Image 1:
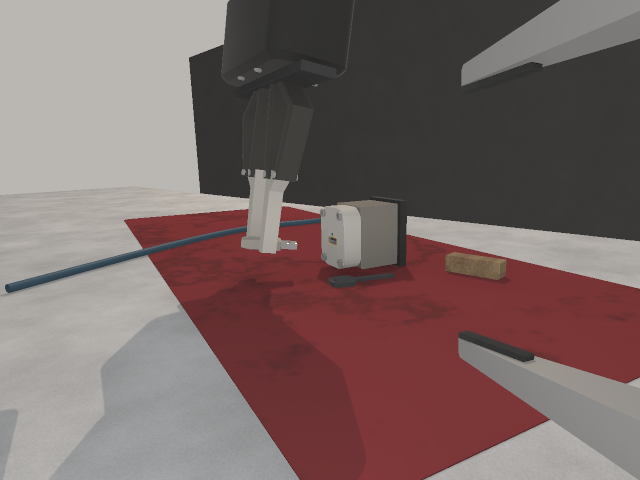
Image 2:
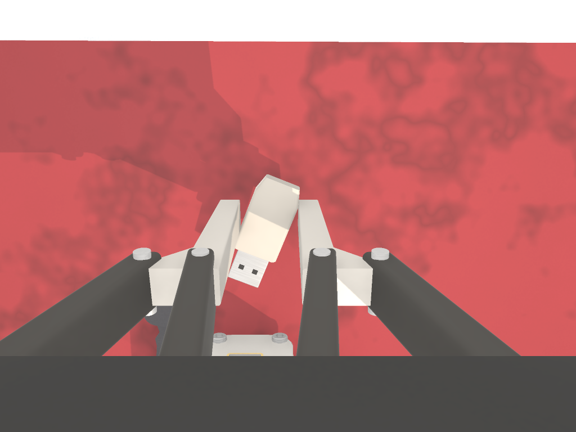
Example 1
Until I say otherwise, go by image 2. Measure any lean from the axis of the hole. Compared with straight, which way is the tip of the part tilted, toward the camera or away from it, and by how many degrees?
Away from the camera, 9°

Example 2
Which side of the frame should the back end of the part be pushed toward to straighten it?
Left
